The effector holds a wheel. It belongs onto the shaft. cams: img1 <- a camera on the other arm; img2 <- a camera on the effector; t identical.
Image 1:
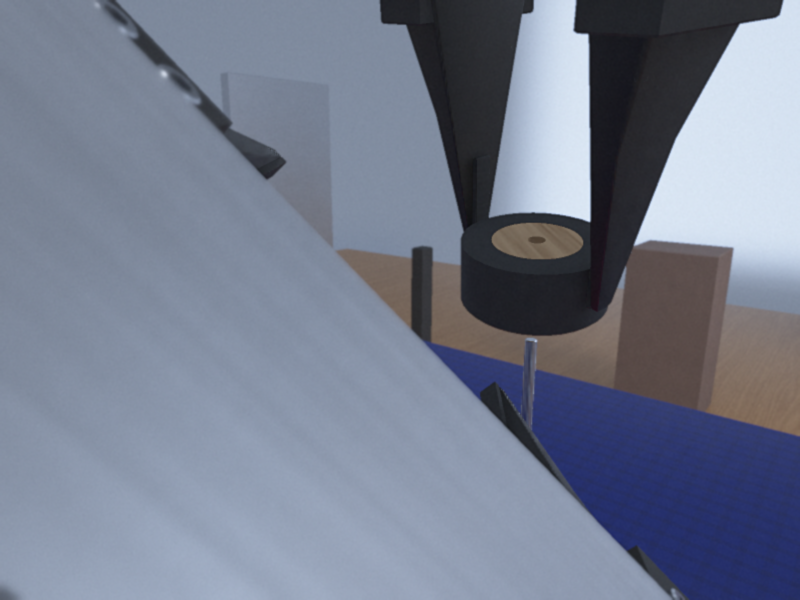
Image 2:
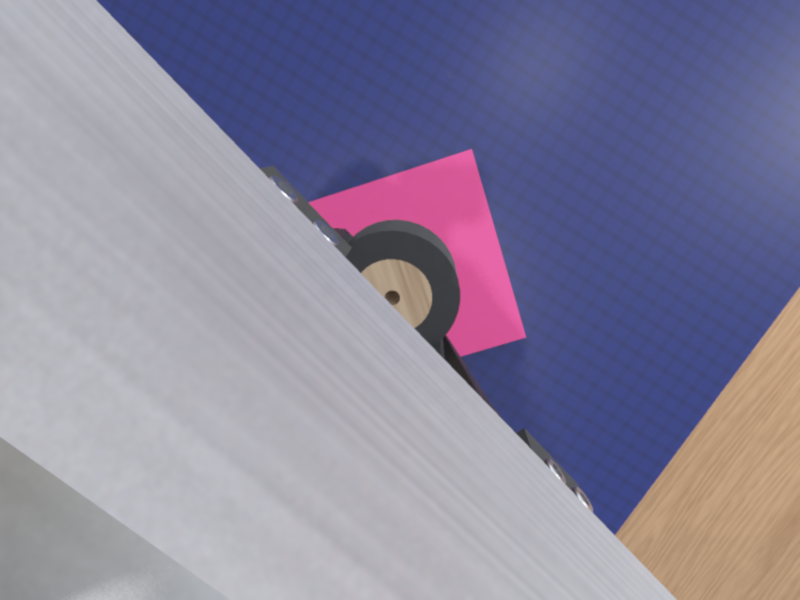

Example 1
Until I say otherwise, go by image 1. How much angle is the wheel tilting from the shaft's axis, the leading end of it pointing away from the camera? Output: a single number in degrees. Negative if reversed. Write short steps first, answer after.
Leading end at (532, 298)
10 mm back along its center line: (534, 266)
If it were straight, that would be at (534, 263)
The difference has a component of 1.8 px toward the camera
At about 0.66 px/mm, that's 1.8 / 0.66 = 2.7 mm
Its rear end leans asin(2.7 / 10) = 16° that way, so its leading end points away from the camera
Final answer: 16
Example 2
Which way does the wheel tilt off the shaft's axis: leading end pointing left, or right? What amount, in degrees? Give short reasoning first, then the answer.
Leading end at (532, 298)
10 mm back along its center line: (534, 266)
If it were straight, that would be at (534, 263)
The difference has a component of 0.3 px right
At about 3.67 px/mm, that's 0.3 / 3.67 = 0.1 mm
Its rear end leans asin(0.1 / 10) = 1° that way, so its leading end points left
Final answer: 1° left
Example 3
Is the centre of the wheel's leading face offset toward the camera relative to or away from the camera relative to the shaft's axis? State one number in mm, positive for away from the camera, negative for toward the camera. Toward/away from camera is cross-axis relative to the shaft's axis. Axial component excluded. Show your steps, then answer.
Leading end at (532, 298), shaft at (531, 339)
Gap along the axis ≈ 11.5 mm
Pushed straight on, it lands at (530, 336)
Its miss has a component of 3.0 px away from the camera
Scale that way ≈ 1.06 px/mm
Offset = 3.0 / 1.06 = 2.8 mm
Final answer: 2.8
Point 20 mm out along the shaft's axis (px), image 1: (535, 270)
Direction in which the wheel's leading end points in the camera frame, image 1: [0.05, 0.87, 0.49]
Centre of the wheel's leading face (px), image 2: (396, 279)
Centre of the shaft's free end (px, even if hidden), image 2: (397, 285)
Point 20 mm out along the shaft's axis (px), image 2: (395, 289)
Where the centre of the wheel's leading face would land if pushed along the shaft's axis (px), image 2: (397, 277)
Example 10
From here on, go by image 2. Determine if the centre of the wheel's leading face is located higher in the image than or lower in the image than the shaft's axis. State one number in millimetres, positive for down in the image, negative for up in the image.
-2.8
